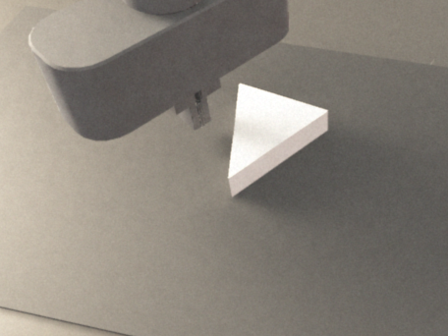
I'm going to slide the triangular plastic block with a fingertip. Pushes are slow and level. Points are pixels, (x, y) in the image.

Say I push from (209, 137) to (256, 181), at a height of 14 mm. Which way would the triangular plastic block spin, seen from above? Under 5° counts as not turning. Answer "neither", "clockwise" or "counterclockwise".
counterclockwise
